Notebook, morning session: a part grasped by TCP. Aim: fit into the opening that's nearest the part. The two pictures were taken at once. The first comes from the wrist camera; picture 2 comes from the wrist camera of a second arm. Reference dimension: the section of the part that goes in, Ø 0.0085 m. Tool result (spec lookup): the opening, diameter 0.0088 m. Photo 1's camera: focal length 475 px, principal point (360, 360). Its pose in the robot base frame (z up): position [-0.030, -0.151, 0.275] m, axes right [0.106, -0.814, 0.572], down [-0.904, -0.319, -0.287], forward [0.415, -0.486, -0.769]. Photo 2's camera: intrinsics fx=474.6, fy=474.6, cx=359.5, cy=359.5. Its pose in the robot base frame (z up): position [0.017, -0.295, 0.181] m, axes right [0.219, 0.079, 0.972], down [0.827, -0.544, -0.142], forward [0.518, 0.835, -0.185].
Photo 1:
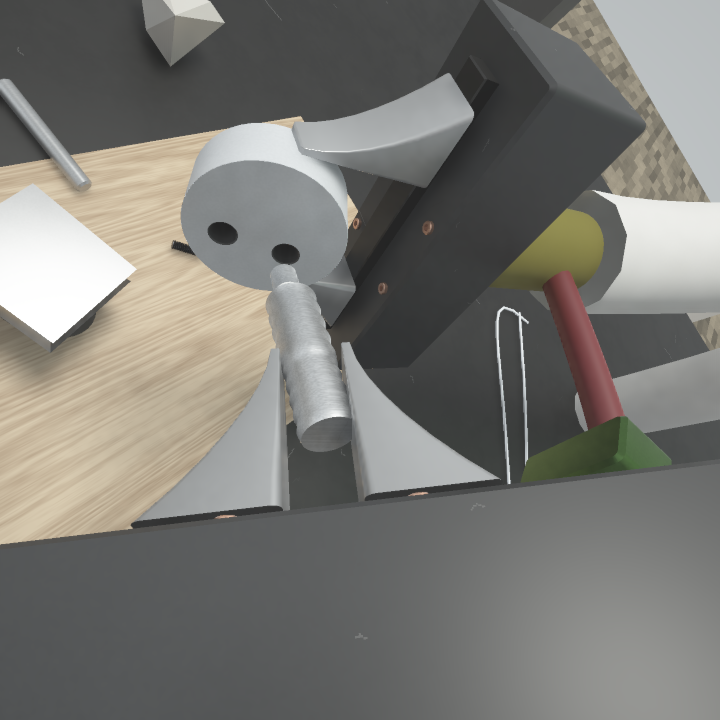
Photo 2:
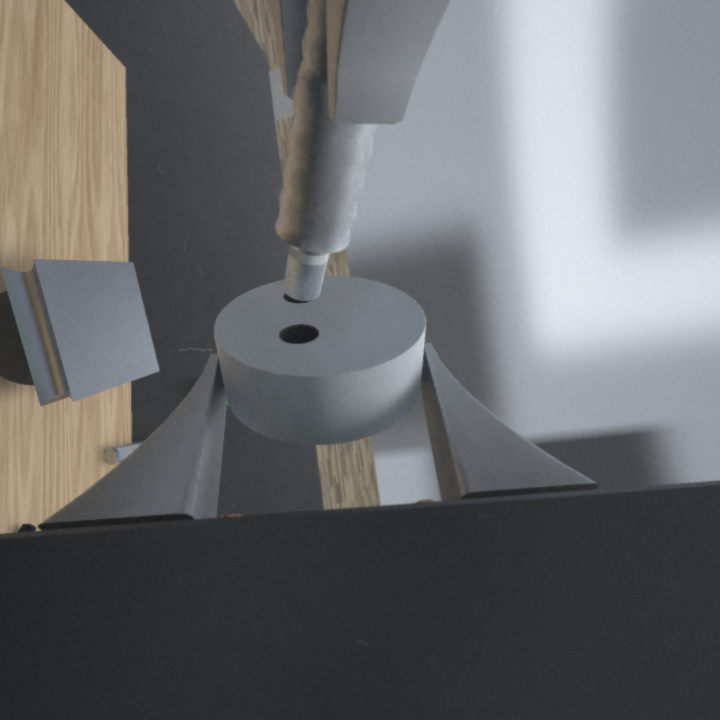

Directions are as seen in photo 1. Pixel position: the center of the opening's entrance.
(285, 254)

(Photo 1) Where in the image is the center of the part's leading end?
(282, 274)

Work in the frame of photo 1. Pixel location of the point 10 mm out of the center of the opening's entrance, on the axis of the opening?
(283, 275)

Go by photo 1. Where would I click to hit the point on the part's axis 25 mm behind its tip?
(297, 325)

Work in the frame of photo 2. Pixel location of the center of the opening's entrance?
(299, 333)

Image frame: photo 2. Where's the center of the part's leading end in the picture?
(301, 290)

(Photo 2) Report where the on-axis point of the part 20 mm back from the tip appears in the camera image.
(317, 209)

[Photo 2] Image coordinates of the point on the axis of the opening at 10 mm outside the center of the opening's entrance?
(296, 295)

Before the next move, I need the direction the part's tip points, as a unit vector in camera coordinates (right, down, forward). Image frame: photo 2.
[-0.24, 0.72, 0.65]

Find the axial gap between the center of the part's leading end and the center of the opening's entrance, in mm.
11.0

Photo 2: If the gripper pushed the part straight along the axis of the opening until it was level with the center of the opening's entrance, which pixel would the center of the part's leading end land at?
(304, 332)

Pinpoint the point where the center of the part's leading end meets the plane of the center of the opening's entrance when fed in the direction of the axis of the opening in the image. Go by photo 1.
(285, 251)

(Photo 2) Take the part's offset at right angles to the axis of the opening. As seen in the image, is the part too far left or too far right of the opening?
Too far right

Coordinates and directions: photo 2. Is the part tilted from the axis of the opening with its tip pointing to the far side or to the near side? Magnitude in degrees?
11° to the far side

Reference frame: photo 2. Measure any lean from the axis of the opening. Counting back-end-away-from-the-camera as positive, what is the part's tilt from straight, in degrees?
-11 degrees

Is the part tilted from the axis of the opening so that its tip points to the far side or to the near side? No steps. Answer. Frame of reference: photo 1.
far side

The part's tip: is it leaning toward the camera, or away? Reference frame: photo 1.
away
